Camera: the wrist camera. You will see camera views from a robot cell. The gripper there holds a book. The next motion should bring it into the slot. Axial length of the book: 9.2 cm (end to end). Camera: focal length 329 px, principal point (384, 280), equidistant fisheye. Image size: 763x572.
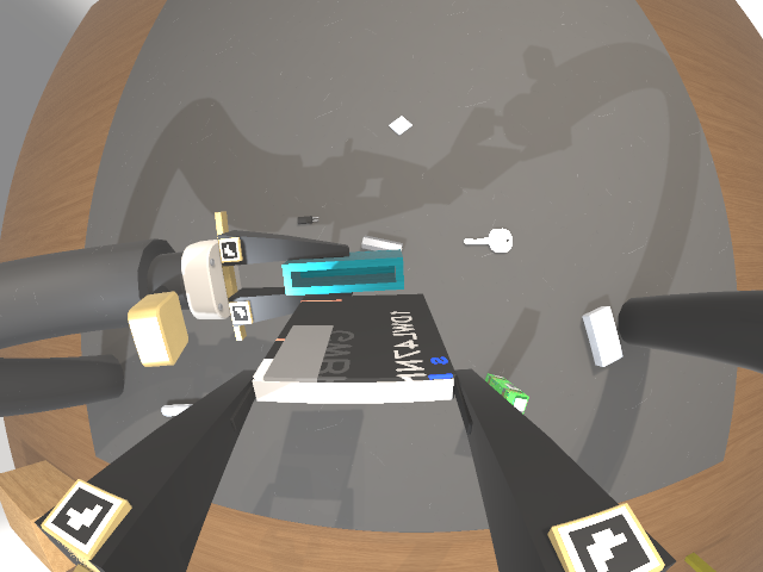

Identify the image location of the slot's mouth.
(342, 276)
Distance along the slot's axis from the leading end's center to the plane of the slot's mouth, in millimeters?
Unclear at this size: probably 24 to 47 mm. A closer look would help.
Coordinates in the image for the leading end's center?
(363, 303)
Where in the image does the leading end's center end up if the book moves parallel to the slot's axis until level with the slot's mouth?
(365, 289)
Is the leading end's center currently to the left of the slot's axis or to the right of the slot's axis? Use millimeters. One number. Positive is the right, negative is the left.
17.3
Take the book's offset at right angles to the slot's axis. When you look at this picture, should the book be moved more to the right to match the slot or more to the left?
left
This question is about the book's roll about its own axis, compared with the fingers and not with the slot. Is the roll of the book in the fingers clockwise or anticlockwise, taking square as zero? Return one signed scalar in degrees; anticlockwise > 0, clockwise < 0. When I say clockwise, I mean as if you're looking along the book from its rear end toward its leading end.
0
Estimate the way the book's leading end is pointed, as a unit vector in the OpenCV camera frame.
[-0.02, -0.27, 0.96]
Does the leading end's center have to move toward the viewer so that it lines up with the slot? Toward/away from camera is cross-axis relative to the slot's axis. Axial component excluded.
yes
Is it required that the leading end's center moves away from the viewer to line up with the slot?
no
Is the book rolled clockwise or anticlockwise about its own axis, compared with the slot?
clockwise
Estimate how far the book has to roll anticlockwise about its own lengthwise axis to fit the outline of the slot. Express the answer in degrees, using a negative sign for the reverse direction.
2
